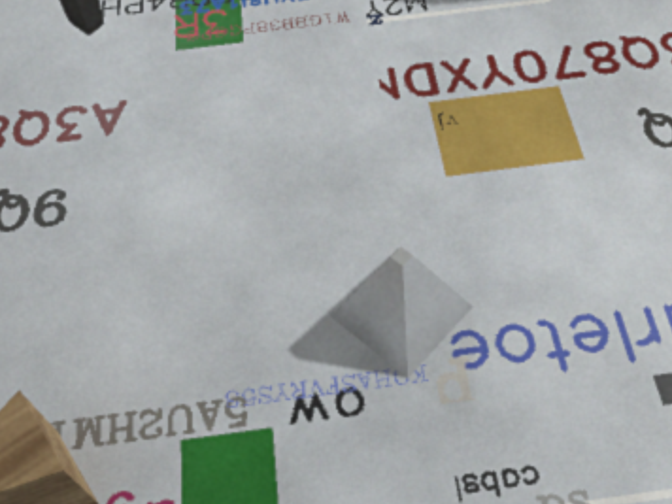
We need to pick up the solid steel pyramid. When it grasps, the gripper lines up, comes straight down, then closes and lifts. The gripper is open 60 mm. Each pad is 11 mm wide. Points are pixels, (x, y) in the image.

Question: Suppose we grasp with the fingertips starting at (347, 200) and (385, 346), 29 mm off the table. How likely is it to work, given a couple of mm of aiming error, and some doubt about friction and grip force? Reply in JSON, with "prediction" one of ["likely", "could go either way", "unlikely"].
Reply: {"prediction": "unlikely"}
